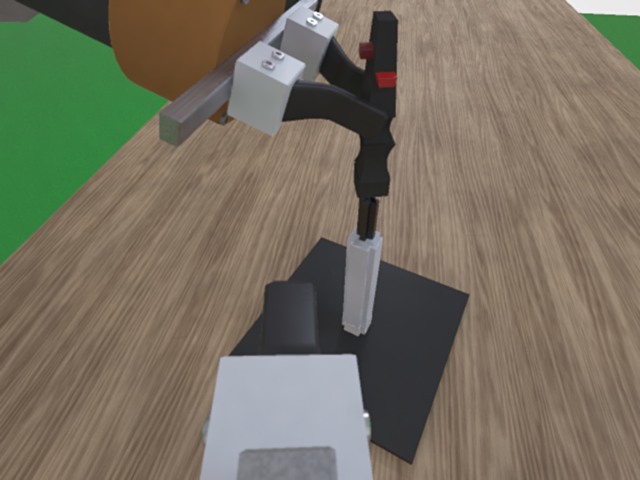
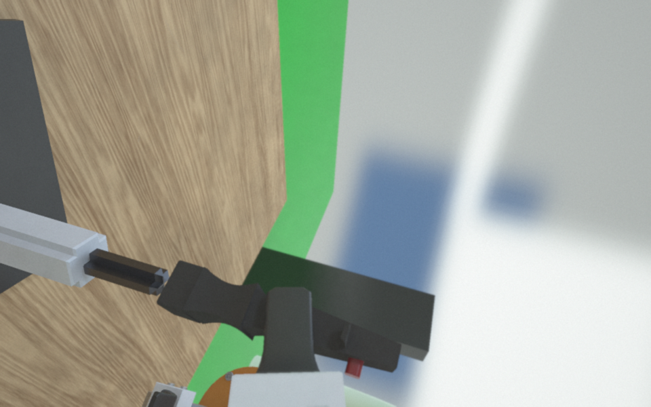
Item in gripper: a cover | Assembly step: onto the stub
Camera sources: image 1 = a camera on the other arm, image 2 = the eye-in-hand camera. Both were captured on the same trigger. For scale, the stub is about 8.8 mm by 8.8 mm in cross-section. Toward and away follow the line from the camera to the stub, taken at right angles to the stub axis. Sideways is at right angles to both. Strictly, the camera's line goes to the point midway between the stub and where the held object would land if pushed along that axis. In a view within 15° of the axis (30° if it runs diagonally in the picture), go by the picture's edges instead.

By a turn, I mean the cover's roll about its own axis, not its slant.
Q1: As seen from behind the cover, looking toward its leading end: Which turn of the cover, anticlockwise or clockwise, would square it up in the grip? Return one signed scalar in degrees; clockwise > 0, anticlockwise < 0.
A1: 20

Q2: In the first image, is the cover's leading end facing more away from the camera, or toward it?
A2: Away
